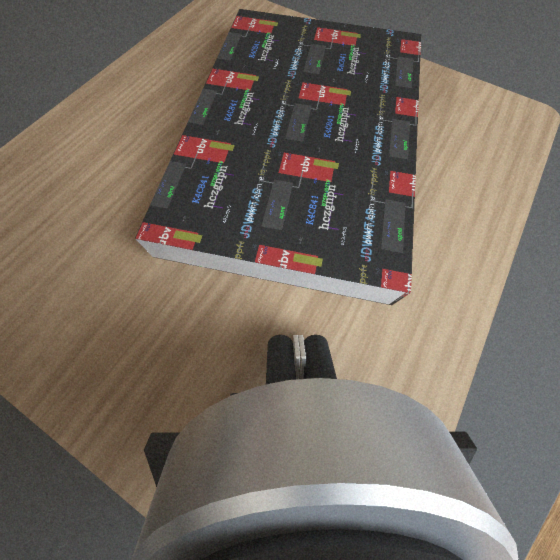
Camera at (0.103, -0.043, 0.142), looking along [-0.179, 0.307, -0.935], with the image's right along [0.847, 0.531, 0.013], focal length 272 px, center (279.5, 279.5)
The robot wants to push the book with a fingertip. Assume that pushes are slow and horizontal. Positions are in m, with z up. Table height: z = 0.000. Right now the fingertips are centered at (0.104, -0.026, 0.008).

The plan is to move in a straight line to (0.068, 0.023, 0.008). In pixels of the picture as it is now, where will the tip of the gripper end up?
(287, 239)

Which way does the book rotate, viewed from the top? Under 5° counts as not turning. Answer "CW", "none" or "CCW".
none
